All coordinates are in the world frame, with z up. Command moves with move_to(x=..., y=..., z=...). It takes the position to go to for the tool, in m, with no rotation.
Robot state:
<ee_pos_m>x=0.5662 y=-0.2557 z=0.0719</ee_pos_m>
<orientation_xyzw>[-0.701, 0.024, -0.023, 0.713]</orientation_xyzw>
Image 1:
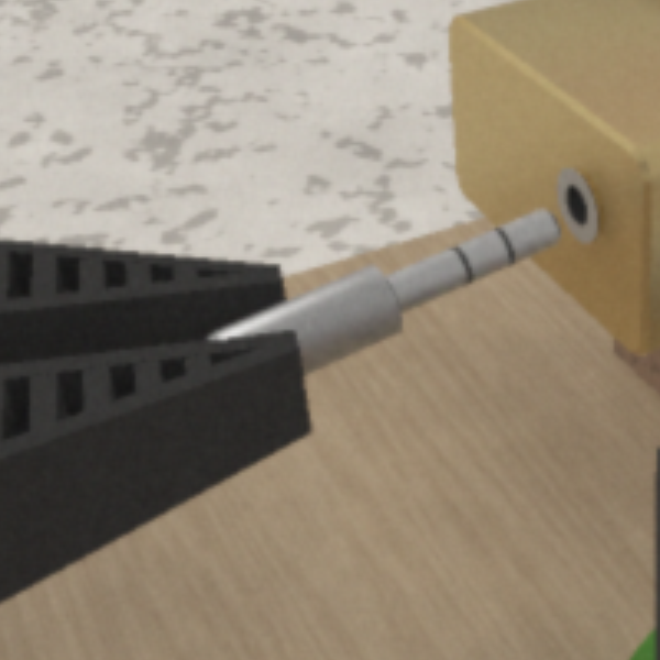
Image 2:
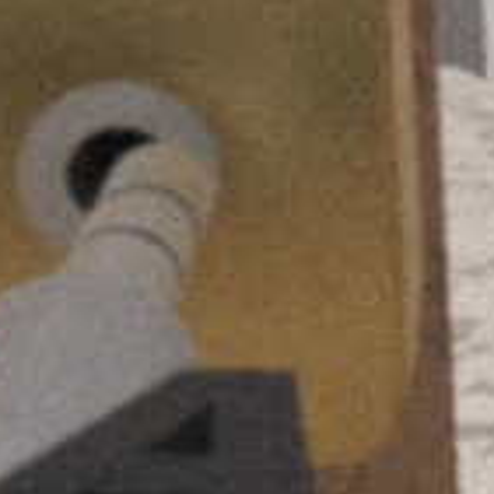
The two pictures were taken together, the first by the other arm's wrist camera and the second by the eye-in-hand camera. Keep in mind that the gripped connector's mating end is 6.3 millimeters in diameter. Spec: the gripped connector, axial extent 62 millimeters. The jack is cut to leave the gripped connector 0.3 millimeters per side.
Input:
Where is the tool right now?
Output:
x=0.5662 y=-0.2557 z=0.0719
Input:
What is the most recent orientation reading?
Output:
[-0.701, 0.024, -0.023, 0.713]
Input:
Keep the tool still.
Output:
move_to(x=0.5662, y=-0.2557, z=0.0719)
